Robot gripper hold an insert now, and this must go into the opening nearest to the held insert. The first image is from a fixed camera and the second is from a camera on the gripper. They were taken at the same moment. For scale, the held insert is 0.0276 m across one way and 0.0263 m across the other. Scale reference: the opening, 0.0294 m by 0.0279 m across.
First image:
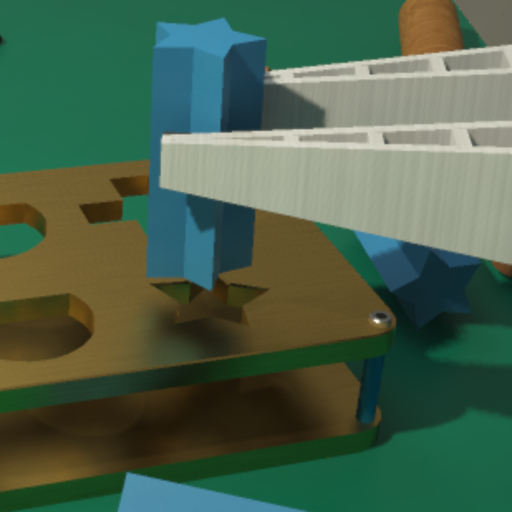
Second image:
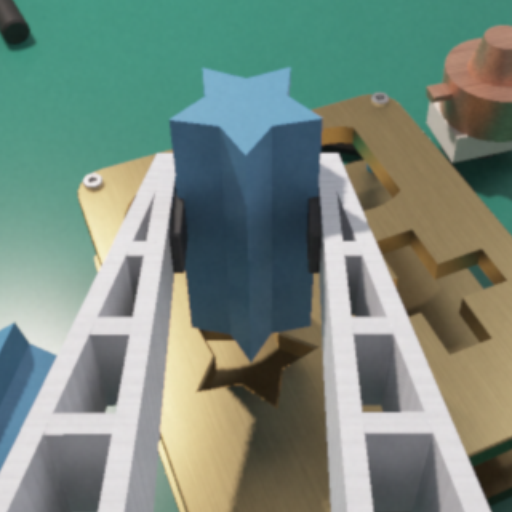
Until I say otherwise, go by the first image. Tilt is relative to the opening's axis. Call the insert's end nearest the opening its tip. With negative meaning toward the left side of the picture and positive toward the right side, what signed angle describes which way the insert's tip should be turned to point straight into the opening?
-2°
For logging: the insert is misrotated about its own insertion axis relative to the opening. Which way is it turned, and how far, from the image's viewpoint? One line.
clockwise 22 degrees
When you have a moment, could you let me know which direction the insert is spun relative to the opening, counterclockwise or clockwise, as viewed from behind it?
Clockwise
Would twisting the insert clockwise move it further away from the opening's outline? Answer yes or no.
Yes
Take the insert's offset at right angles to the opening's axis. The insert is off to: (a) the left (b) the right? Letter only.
a
